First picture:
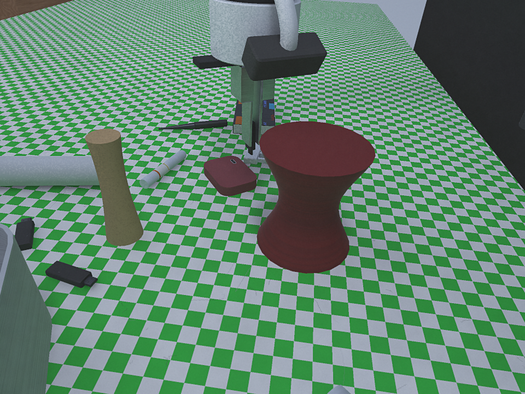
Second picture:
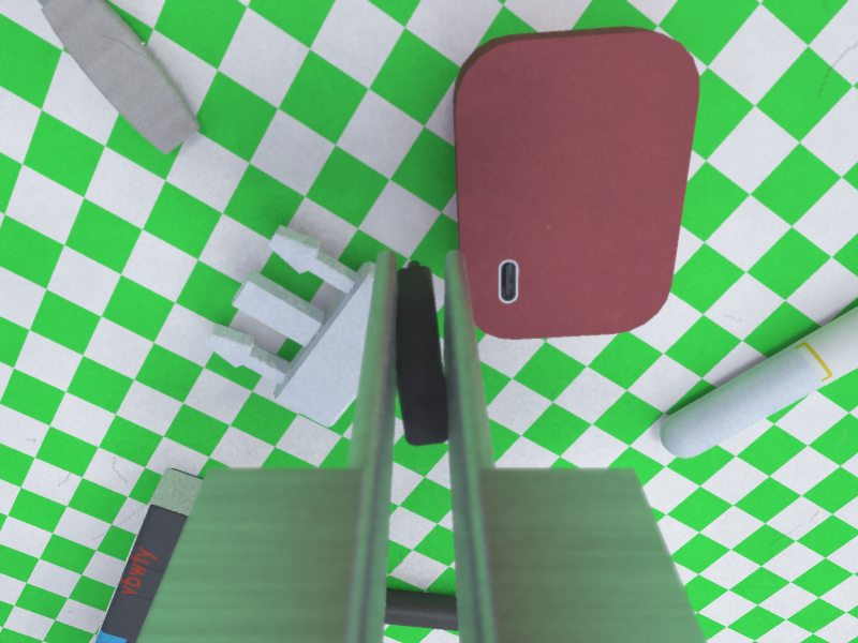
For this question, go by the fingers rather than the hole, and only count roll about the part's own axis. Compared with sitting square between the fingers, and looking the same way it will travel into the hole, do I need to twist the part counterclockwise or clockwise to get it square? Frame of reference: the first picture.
clockwise
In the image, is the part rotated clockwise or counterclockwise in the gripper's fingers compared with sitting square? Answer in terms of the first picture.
counterclockwise
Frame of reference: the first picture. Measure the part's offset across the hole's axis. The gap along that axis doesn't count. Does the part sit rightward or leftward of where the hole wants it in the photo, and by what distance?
Rightward, 18.8 mm
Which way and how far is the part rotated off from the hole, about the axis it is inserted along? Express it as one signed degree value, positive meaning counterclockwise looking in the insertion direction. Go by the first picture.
+3°
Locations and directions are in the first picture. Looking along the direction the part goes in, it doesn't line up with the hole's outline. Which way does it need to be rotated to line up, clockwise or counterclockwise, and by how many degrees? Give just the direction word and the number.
clockwise 3
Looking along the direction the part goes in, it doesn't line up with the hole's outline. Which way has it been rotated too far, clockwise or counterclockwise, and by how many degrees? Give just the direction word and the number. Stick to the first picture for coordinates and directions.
counterclockwise 3
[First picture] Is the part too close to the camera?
No.
